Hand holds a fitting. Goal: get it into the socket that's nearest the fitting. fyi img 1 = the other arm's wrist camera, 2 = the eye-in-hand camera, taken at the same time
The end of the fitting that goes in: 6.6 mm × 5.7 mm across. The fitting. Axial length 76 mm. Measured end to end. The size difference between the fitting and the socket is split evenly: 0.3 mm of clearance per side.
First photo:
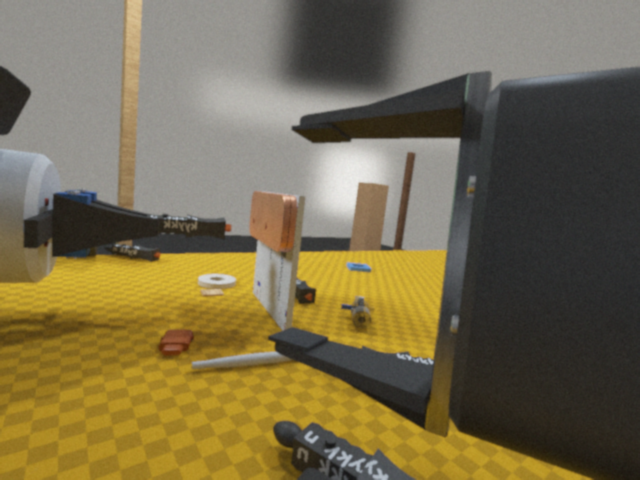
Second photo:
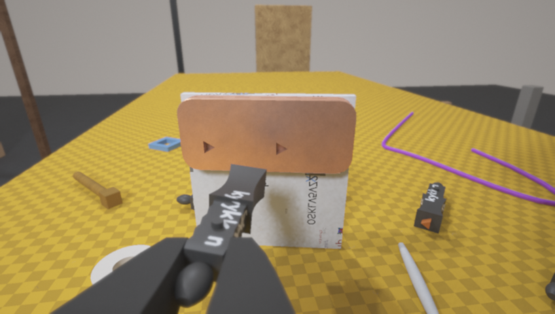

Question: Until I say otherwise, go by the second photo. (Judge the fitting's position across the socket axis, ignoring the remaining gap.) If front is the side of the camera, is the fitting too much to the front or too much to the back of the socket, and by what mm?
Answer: Too much to the back, 8 mm.
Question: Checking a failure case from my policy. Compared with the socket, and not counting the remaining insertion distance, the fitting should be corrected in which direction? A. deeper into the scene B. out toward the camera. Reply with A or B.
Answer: B
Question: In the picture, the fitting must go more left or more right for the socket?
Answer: More right
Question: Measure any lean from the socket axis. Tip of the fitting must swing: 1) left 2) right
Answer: 1
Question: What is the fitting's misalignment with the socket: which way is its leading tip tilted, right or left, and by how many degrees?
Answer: Right, 4 degrees
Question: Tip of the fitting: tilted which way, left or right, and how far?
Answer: 4° to the right
